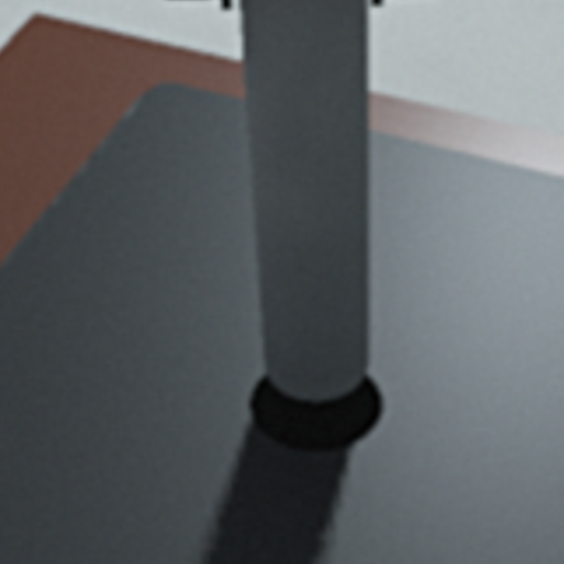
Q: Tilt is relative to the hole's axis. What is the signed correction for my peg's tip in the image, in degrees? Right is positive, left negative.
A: -2°
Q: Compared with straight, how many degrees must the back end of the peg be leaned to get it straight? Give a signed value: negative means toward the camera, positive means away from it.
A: +9°
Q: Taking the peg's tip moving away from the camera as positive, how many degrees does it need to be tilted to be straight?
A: -9°
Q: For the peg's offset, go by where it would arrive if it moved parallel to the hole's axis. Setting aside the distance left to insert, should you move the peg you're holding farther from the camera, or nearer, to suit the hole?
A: Nearer
